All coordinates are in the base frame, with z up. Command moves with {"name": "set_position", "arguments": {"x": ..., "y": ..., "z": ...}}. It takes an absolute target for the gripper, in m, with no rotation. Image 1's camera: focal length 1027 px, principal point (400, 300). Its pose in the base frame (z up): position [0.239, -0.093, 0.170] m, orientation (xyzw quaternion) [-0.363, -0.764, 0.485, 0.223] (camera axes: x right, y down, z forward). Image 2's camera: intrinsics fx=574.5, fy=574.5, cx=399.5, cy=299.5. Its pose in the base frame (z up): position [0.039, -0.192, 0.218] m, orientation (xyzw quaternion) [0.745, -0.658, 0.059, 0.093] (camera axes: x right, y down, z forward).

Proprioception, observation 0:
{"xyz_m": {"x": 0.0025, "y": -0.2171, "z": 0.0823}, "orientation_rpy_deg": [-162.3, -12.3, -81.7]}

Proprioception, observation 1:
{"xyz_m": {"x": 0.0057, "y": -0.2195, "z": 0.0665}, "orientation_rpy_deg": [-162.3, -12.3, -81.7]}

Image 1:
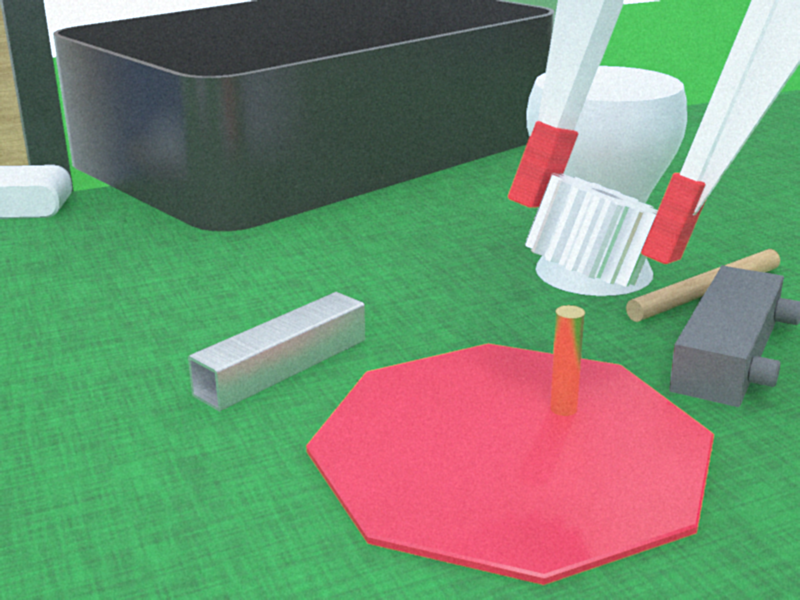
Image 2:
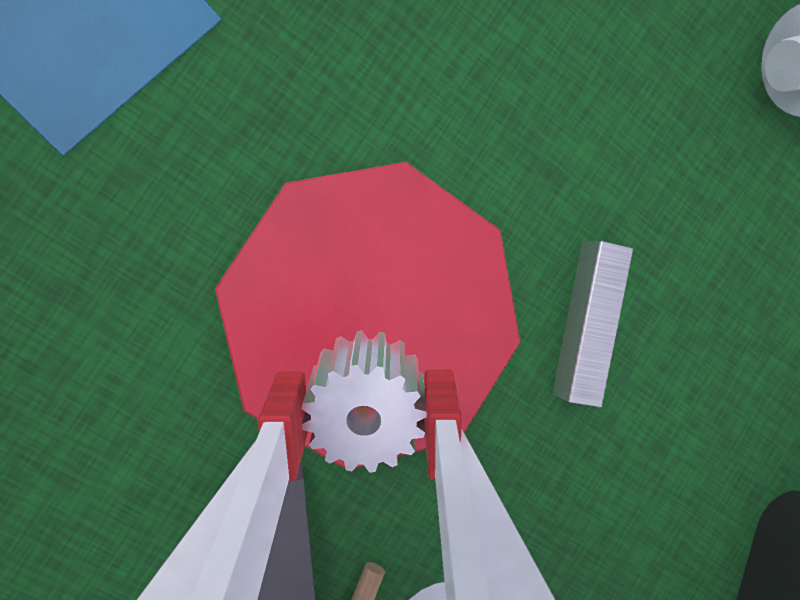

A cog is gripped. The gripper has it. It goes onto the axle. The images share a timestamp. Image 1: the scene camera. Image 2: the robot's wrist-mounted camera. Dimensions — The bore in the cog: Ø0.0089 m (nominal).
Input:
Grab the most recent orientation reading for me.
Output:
[-162.3, -12.3, -81.7]

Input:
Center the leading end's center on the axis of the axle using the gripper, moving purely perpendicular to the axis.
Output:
{"name": "set_position", "arguments": {"x": -0.0033, "y": -0.2265, "z": 0.0665}}

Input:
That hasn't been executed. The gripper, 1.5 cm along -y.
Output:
{"name": "set_position", "arguments": {"x": 0.0057, "y": -0.2345, "z": 0.0665}}
